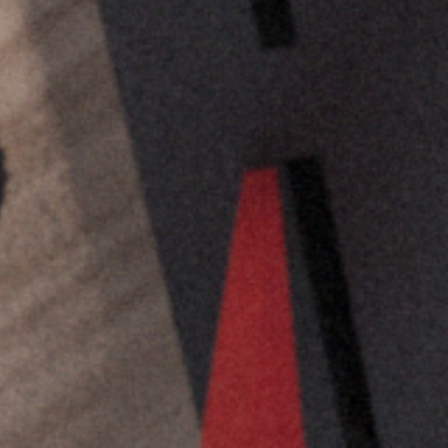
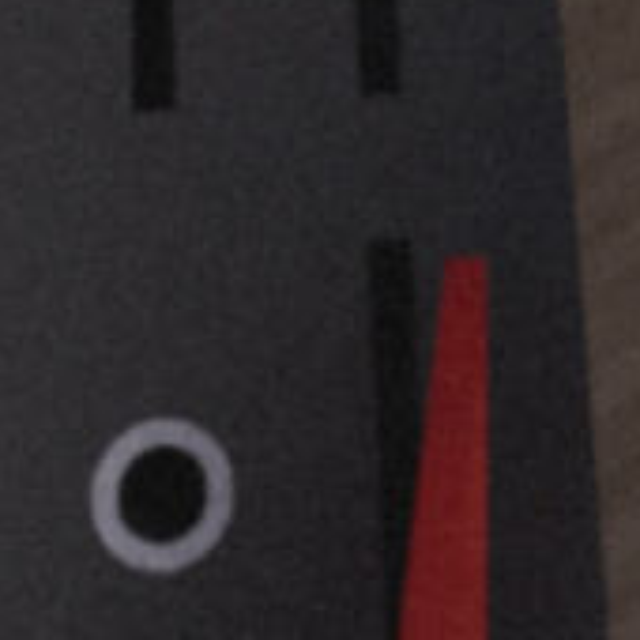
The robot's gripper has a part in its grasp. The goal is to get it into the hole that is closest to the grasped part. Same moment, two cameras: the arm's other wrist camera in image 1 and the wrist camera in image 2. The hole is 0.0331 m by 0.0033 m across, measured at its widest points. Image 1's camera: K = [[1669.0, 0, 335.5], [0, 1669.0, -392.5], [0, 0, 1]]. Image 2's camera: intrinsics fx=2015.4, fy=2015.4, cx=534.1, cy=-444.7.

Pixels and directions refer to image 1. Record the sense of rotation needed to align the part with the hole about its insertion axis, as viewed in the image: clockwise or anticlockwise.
anticlockwise

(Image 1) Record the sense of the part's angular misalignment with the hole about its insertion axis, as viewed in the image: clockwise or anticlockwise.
clockwise

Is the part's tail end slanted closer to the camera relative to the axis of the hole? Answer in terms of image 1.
Yes

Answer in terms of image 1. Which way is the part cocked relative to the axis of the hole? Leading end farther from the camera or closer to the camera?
Farther

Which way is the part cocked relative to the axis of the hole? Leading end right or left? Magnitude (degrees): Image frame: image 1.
0°

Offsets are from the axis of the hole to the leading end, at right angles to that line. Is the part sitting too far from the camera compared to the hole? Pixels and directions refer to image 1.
Yes

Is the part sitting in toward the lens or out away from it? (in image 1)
out

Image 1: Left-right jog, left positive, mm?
-4.7 mm
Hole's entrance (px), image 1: (334, 312)
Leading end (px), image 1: (278, 355)
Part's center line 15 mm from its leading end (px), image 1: (272, 441)
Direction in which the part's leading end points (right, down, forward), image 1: [0.00, 0.00, 1.00]
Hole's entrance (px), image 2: (401, 472)
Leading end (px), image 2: (466, 481)
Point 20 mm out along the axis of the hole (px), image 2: (397, 517)
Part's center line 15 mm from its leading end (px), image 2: (458, 588)
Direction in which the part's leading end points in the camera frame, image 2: [0.00, 0.00, 1.00]
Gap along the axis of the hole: 4.9 mm
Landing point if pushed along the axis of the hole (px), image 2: (465, 471)
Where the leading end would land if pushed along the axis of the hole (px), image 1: (281, 316)
